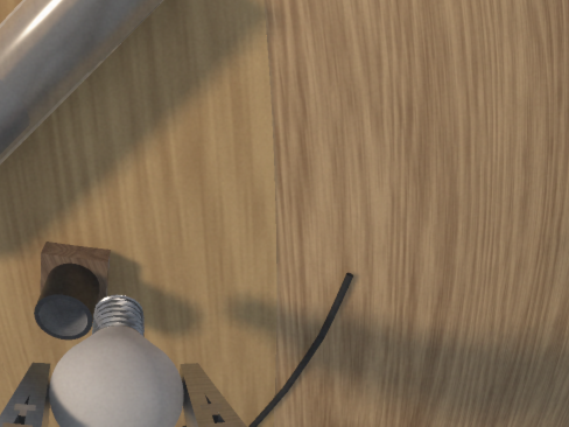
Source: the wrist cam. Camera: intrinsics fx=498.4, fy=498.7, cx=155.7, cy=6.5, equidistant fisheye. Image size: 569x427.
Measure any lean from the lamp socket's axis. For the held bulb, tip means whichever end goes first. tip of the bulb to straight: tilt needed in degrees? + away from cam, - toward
+4°
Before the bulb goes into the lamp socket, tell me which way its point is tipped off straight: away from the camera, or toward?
Toward
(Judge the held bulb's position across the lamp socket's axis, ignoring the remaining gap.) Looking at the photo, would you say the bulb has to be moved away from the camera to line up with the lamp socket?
Yes
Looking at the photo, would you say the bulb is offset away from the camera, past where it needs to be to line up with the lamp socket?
No
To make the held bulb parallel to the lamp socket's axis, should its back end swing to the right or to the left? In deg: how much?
4 deg left
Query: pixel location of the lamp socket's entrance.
(63, 318)
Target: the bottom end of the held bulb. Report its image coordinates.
(119, 311)
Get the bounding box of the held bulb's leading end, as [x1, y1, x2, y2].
[95, 293, 142, 327]
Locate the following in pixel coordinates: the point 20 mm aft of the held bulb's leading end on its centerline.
(117, 360)
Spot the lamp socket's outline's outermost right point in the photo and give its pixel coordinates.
(87, 323)
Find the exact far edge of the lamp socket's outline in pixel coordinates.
(59, 335)
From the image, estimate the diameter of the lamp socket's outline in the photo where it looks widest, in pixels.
49
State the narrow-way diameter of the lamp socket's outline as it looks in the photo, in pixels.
36
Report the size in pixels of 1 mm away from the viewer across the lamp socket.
2.5
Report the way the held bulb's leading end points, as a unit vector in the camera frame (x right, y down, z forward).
[-0.04, -0.10, 0.99]
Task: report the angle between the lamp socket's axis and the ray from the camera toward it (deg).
39
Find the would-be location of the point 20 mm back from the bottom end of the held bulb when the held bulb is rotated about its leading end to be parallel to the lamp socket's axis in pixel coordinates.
(113, 355)
